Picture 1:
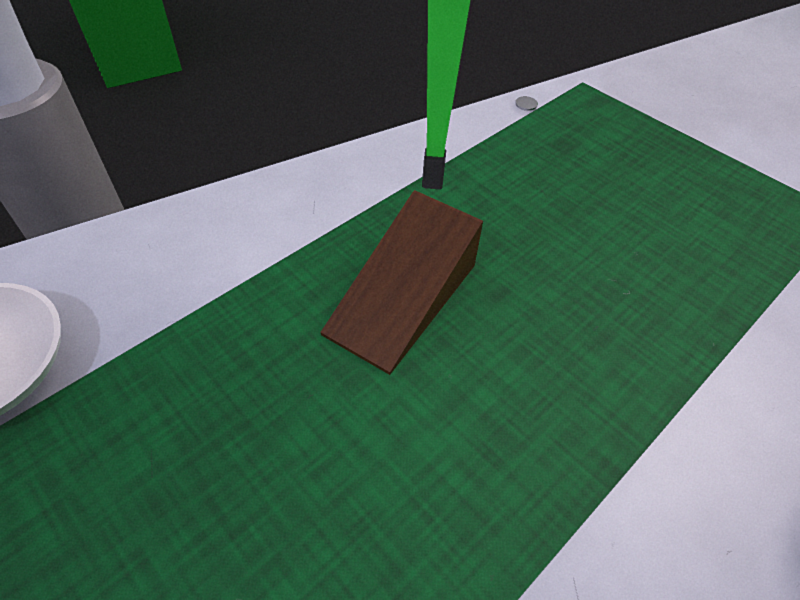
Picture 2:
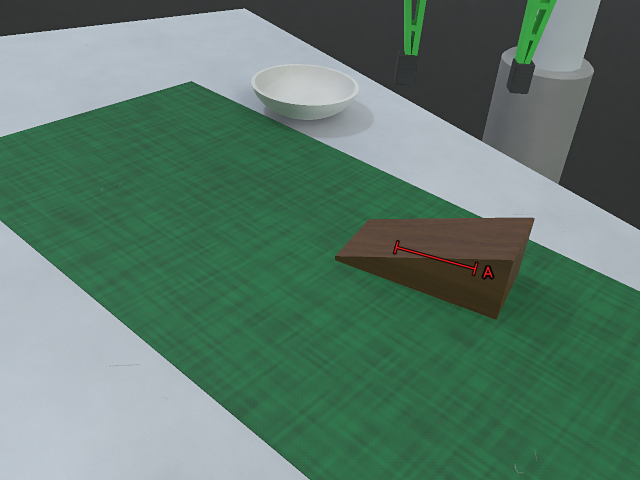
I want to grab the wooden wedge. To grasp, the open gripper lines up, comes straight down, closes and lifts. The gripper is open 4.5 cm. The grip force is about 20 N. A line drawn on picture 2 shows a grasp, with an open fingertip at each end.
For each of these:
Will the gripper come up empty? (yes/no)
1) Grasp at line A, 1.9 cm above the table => yes
